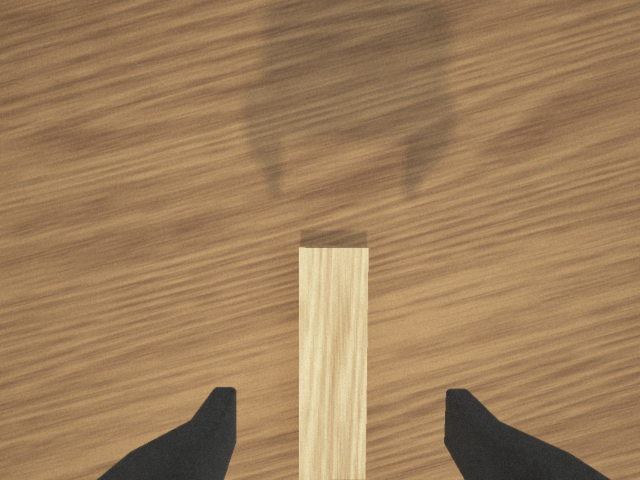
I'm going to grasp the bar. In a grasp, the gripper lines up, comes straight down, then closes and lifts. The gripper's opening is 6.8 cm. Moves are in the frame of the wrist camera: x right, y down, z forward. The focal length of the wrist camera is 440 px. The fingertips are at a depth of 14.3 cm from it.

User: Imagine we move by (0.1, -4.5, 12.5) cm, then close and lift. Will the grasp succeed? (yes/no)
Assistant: yes

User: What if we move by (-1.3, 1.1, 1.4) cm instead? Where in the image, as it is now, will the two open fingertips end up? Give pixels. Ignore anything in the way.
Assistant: (206, 432) and (397, 433)

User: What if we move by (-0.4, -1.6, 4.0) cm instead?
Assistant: (245, 339) and (408, 340)
